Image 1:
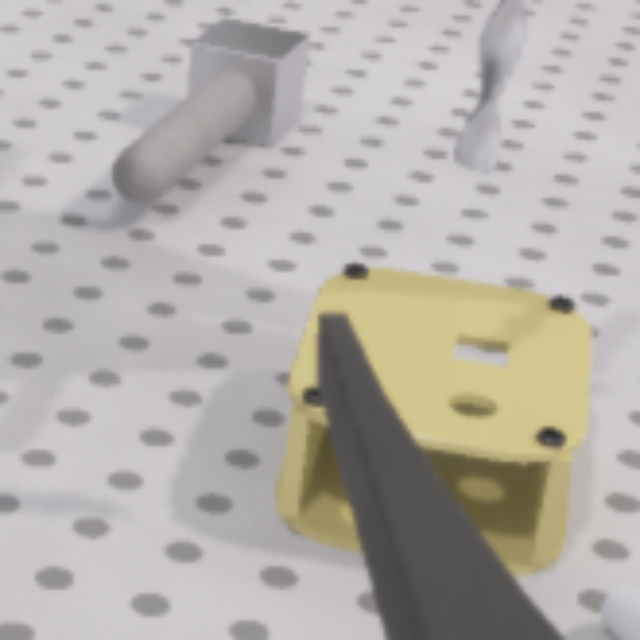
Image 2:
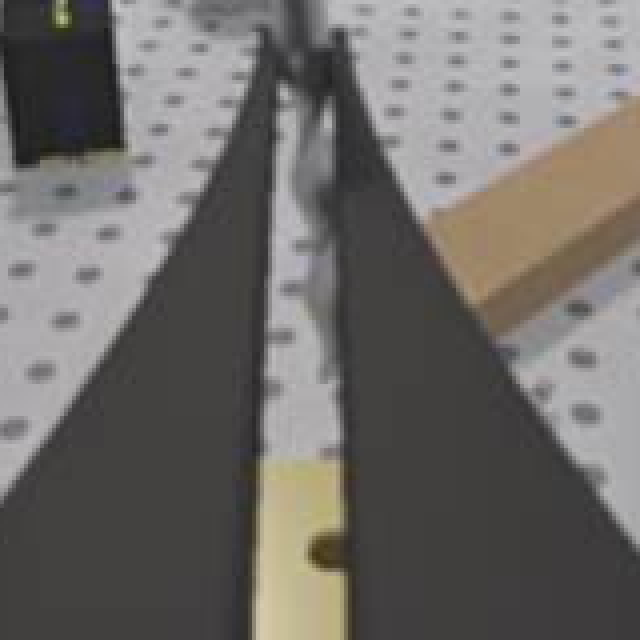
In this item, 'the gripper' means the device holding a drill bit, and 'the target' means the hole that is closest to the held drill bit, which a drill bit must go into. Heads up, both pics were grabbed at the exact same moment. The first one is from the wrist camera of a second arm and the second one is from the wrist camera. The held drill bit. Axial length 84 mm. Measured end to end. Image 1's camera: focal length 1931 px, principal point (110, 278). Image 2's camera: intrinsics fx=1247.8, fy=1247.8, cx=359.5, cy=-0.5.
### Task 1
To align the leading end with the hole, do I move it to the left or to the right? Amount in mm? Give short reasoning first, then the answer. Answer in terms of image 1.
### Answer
Leading end at (472, 166), hole at (472, 405)
Gap along the axis ≈ 40.1 mm
Pushed straight in, it lands at (435, 402)
Its miss has a component of 37.1 px to the left
Scale that way ≈ 6.48 px/mm
Offset = 37.1 / 6.48 = 5.7 mm
So: Right, 5.7 mm
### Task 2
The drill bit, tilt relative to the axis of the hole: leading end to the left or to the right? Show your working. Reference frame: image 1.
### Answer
Leading end at (472, 166)
20 mm back along its center line: (503, 37)
If it were straight, that would be at (492, 38)
The difference has a component of 10.0 px to the right
At about 7.07 px/mm, that's 10.0 / 7.07 = 1.4 mm
Its tail end leans asin(1.4 / 20) = 4° that way, so its leading end points to the left
So: Left
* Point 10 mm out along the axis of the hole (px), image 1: (482, 349)
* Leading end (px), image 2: (333, 368)
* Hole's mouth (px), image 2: (332, 550)
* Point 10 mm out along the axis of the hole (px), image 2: (330, 501)
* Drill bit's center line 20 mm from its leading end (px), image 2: (321, 236)
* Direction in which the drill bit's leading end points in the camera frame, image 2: [0.07, 0.93, 0.37]
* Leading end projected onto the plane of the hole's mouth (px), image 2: (338, 583)
